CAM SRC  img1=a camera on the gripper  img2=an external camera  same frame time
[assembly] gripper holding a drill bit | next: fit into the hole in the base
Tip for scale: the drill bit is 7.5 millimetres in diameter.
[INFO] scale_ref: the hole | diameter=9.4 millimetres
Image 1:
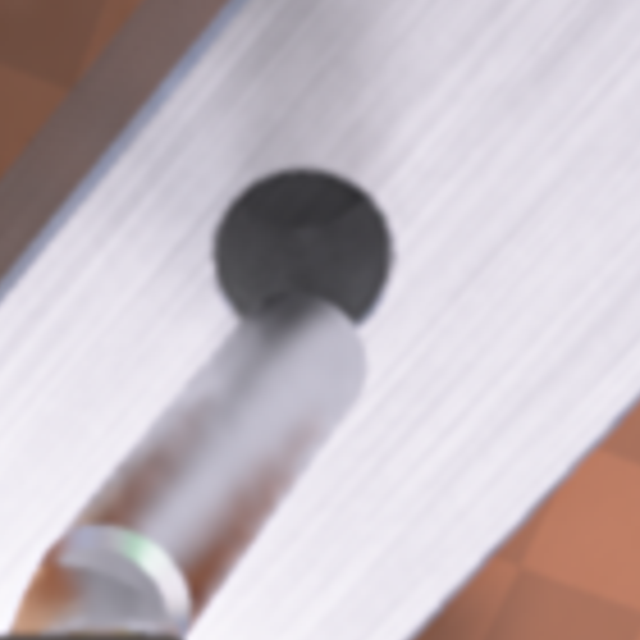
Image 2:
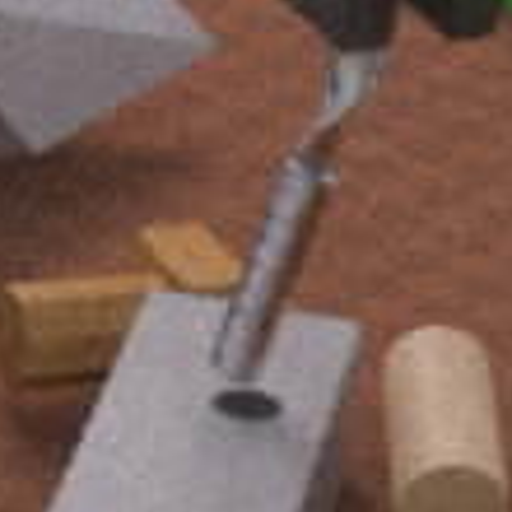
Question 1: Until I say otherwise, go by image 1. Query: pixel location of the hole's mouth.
[302, 258]
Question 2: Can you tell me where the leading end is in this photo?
[303, 355]
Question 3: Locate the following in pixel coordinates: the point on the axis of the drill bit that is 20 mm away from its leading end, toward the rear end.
[179, 513]
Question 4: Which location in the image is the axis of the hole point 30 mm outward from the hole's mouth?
[306, 508]
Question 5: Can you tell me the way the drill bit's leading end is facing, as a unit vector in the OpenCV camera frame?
[0.30, -0.51, 0.80]
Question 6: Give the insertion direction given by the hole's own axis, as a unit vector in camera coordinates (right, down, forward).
[0.00, -0.54, 0.84]
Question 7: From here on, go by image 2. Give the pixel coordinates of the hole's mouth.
[247, 404]
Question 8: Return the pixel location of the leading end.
[232, 374]
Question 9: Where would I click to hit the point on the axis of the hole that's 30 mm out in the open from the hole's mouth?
[271, 196]
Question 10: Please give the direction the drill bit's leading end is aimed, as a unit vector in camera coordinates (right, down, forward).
[-0.36, 0.93, 0.08]
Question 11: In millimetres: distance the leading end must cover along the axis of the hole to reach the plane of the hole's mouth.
2.4 mm
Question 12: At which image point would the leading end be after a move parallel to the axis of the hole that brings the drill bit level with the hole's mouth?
[230, 390]
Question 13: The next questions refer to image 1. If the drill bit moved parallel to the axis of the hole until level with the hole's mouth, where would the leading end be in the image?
[302, 337]
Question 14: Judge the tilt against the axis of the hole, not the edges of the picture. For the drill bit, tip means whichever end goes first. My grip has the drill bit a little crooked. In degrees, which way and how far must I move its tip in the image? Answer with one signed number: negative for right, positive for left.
17.3°
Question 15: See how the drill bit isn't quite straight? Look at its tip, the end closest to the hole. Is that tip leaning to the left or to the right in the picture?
Right
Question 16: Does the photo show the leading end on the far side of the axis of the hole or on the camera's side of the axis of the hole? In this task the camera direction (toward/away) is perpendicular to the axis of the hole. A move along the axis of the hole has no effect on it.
far side
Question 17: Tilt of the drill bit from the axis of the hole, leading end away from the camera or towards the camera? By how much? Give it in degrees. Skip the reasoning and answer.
0.5° away
